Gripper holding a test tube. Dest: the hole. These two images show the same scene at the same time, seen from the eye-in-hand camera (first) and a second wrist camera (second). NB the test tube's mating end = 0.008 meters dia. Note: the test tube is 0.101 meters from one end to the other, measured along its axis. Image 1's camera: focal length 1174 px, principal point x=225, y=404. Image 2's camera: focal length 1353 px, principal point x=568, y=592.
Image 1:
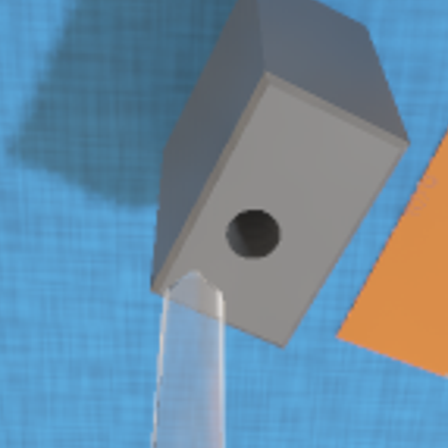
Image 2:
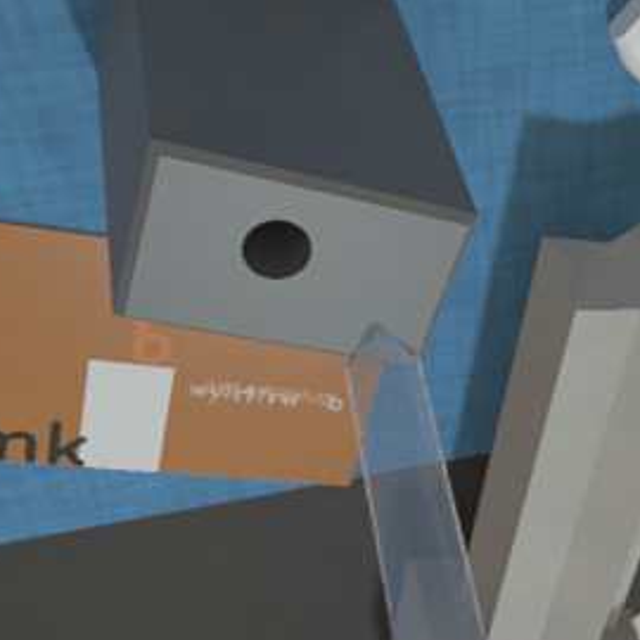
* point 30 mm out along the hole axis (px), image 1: x=259, y=324
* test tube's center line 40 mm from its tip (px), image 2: x=430, y=594
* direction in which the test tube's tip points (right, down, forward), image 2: [-0.22, -0.73, 0.65]
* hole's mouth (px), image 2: x=277, y=250
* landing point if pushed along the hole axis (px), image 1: x=197, y=183
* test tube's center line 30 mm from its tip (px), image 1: x=189, y=403
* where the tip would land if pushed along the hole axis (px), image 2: x=333, y=174
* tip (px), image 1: x=194, y=277
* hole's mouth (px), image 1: x=253, y=234
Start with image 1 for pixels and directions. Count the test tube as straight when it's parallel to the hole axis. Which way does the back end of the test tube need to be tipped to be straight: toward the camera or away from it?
The back end needs to be tipped toward the camera.
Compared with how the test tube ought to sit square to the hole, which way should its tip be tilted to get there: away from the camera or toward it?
Away from the camera
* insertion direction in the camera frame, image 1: [-0.01, -0.55, 0.83]
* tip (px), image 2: x=375, y=329
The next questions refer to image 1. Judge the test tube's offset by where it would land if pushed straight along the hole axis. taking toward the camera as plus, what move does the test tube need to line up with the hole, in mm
-9.2 mm
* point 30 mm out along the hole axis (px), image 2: x=307, y=395
